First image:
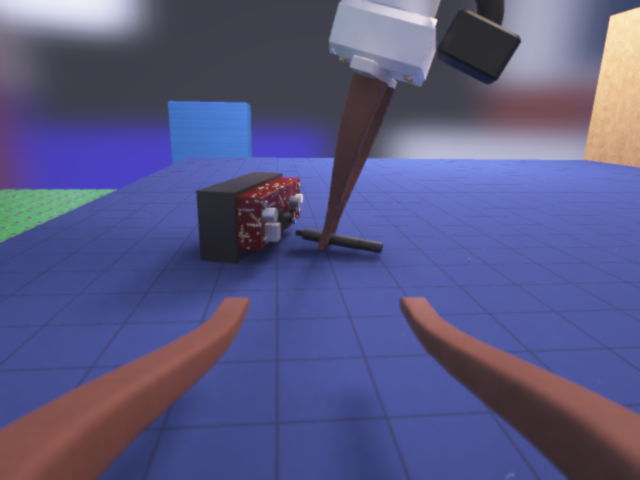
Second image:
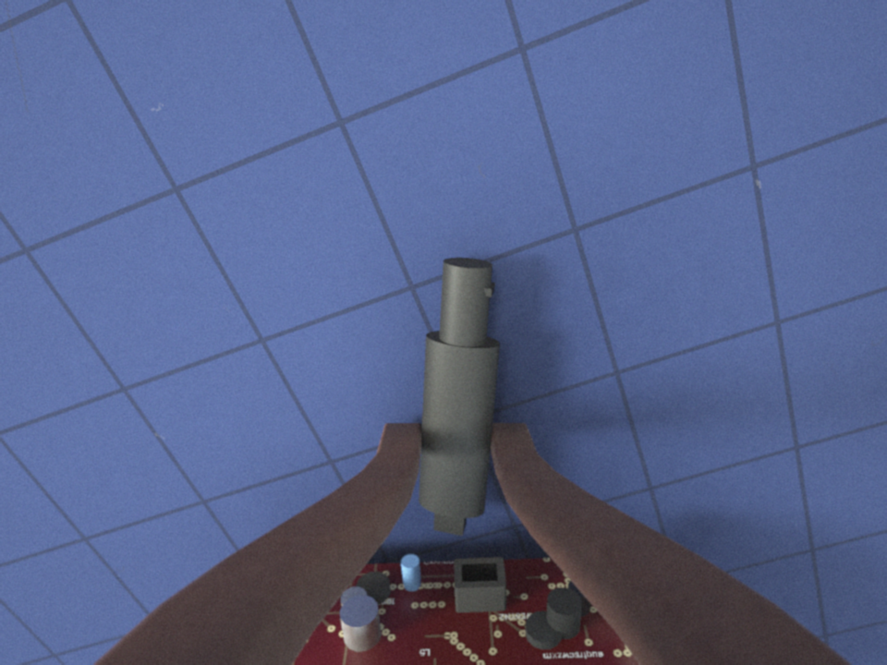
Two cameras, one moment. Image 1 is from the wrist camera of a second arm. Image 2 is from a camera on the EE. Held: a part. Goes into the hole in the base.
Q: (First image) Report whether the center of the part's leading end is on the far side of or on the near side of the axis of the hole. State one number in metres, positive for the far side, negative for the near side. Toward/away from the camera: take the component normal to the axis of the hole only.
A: 0.008
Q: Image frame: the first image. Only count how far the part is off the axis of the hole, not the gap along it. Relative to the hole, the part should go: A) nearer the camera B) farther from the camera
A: A
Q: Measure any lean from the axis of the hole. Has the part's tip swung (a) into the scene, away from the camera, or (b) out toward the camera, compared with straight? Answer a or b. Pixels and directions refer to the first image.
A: a
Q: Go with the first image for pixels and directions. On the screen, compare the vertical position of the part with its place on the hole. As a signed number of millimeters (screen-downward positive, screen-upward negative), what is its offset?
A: +8 mm
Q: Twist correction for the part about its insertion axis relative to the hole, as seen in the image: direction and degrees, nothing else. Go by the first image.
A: counterclockwise 14°
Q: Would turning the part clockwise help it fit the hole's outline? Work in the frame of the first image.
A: No.
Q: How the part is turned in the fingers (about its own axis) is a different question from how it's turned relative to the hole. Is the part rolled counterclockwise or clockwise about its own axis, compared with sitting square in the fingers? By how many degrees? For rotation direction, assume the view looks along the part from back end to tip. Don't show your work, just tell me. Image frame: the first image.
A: clockwise, 14°
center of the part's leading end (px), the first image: [297, 232]
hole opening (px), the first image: [290, 220]
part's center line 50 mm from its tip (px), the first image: [368, 245]
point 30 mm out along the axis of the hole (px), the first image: [334, 223]
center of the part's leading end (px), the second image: [449, 527]
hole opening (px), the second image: [479, 572]
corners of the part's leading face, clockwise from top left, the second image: [437, 519], [466, 525], [462, 536], [433, 530]
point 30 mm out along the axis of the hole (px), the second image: [475, 453]
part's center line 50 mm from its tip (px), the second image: [464, 309]
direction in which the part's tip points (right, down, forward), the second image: [-0.05, 0.93, 0.37]
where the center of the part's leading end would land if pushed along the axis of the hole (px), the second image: [450, 539]
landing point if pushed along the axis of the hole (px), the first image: [292, 232]
